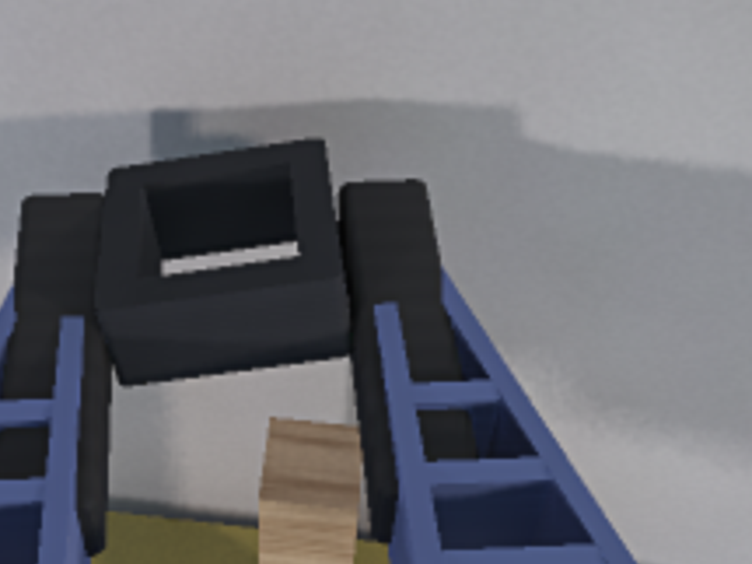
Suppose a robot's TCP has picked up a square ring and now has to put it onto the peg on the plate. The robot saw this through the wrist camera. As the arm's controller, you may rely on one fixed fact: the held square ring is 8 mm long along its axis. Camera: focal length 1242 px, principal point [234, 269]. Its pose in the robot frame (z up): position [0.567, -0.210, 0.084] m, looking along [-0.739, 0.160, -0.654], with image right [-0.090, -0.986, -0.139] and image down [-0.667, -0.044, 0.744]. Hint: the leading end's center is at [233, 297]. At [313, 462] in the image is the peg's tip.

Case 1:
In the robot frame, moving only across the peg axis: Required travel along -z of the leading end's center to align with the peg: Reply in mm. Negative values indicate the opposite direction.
+0.6

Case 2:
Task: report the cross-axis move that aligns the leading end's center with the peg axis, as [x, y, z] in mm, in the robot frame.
[-0.5, -7.2, -0.6]

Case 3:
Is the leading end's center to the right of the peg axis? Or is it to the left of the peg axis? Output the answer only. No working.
Left

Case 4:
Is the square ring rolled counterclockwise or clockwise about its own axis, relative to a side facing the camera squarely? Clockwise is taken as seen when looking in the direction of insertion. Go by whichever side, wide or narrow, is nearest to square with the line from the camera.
Clockwise

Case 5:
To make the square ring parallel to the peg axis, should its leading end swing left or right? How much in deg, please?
8° left

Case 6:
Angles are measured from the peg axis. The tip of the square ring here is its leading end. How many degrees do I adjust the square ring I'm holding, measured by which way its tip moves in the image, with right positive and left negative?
-8°

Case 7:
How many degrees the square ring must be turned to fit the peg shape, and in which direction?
10° clockwise

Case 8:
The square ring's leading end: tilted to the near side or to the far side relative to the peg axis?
Near side

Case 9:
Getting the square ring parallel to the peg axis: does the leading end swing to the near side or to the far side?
Far side

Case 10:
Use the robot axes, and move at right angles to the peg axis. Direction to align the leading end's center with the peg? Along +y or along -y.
-y

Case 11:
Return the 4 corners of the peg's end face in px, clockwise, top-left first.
[270, 417], [365, 426], [358, 510], [257, 499]

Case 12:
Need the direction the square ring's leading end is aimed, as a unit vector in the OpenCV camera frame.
[0.16, 0.77, 0.62]

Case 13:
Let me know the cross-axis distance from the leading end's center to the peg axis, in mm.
7.2
